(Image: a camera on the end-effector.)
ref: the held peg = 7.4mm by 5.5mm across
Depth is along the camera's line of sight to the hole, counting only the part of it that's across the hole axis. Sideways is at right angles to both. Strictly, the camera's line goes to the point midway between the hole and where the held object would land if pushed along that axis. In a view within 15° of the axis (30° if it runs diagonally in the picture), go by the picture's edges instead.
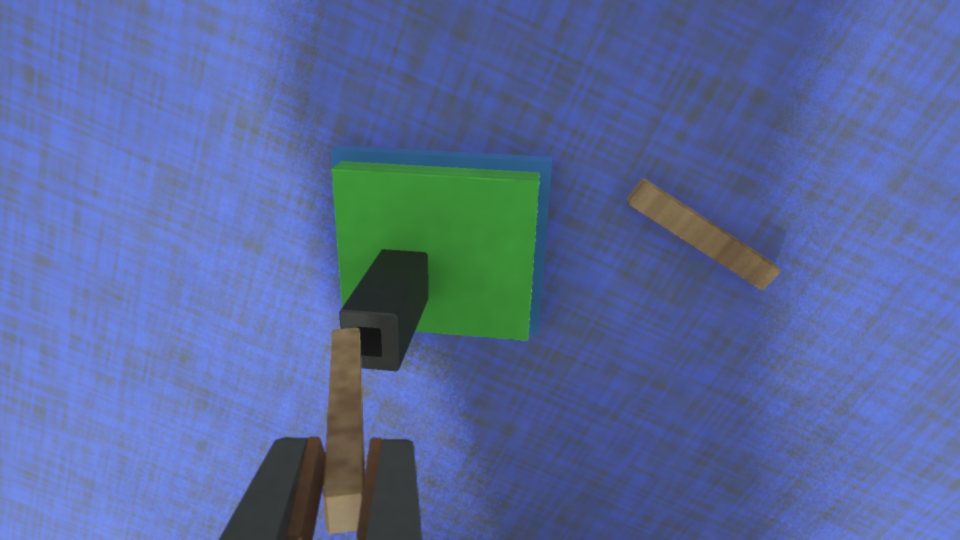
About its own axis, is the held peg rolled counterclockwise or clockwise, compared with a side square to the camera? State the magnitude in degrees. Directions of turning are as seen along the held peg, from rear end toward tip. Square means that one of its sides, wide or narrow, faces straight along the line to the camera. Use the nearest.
4 deg counterclockwise

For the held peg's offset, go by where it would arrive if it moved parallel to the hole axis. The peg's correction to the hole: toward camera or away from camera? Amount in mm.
Away from camera, 5.8 mm.

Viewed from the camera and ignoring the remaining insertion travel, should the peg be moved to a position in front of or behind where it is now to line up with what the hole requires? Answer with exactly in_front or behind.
behind

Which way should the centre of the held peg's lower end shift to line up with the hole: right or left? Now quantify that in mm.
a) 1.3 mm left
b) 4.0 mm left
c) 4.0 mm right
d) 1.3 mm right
c

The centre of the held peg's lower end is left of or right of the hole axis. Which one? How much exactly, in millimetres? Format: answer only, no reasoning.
4.0 mm left

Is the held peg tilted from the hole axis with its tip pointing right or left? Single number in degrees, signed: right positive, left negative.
-15

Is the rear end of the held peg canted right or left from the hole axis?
Right

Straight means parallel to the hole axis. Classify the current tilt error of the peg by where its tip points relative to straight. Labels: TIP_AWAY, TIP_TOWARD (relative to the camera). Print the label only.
TIP_AWAY

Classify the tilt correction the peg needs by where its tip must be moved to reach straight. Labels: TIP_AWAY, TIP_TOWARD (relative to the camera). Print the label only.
TIP_TOWARD

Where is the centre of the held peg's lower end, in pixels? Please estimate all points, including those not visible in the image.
(346, 343)

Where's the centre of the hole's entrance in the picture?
(369, 341)

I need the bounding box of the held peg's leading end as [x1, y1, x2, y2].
[334, 328, 358, 358]

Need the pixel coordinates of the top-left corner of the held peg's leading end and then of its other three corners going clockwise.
(334, 330), (357, 328), (358, 356), (336, 358)

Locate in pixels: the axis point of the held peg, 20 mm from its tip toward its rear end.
(346, 401)

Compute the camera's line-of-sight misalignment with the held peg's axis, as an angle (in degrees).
30

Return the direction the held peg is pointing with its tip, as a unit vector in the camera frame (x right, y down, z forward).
[-0.19, -0.39, 0.90]

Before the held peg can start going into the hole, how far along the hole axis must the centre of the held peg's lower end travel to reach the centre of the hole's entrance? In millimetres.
12.2 mm

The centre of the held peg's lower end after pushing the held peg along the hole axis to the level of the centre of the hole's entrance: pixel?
(363, 314)

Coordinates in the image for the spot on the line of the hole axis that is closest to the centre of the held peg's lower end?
(353, 372)

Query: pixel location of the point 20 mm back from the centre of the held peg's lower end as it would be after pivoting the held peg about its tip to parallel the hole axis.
(310, 403)
